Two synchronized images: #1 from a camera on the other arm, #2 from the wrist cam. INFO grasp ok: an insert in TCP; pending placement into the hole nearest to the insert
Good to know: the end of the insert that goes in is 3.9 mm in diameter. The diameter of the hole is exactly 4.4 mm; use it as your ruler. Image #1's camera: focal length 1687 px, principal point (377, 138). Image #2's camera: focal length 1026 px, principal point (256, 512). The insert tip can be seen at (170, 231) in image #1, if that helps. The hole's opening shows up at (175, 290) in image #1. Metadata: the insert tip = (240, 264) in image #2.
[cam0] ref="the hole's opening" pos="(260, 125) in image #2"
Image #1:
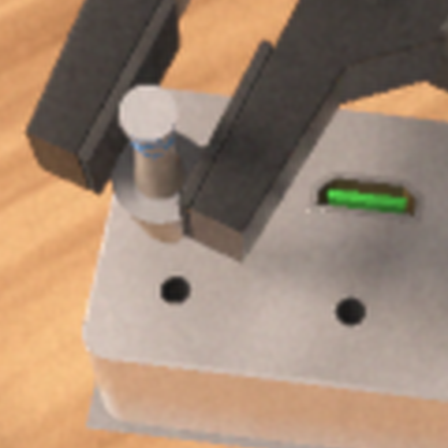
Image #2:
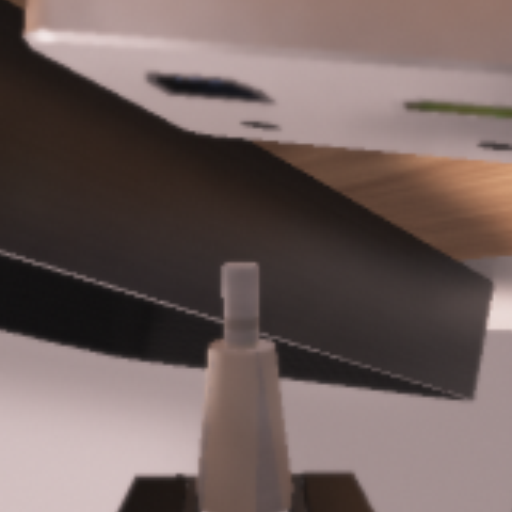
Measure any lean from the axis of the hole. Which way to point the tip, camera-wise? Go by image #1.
Toward the camera.
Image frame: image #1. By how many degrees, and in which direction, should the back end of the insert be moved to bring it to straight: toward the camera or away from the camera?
13.0°, away from the camera
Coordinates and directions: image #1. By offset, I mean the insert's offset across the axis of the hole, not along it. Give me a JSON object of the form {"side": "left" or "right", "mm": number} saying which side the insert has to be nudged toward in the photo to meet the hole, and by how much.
{"side": "left", "mm": 1}
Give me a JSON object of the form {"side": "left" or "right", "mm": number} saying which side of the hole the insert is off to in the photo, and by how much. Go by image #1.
{"side": "right", "mm": 1}
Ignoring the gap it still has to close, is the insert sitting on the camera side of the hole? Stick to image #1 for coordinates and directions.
No
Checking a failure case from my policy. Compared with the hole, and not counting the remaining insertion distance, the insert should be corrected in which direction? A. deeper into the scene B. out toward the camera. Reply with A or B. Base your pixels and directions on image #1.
B
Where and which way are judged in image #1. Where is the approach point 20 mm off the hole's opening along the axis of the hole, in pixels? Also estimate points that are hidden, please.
(162, 225)
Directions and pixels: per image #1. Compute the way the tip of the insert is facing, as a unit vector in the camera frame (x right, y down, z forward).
[-0.07, 0.29, 0.95]
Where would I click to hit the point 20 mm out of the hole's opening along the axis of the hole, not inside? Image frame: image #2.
(237, 318)
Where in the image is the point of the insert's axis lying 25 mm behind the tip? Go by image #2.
(244, 484)
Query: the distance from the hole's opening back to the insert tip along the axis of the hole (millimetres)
14 mm
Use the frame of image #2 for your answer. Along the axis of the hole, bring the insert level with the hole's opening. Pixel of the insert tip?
(257, 122)
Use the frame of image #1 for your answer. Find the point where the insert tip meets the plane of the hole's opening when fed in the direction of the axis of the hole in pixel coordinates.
(179, 277)
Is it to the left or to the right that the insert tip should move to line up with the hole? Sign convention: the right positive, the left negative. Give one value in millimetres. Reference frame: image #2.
0
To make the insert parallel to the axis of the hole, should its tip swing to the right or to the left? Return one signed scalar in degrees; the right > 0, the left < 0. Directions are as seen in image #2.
7.8
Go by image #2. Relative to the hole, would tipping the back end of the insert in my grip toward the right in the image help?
No
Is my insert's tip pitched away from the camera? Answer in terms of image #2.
No.
